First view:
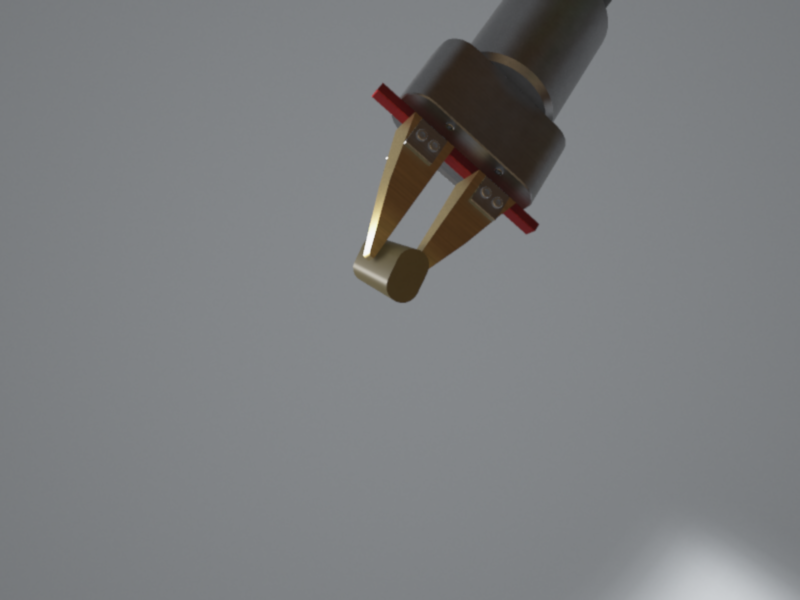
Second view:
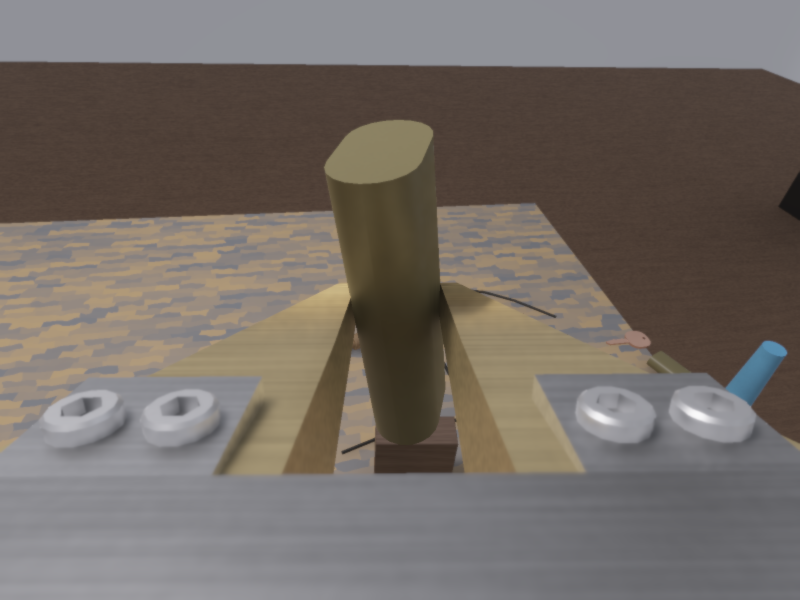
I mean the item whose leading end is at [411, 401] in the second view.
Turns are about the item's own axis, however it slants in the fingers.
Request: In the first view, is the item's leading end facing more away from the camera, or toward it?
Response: toward
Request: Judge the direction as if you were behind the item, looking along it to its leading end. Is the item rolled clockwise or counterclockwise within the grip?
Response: clockwise
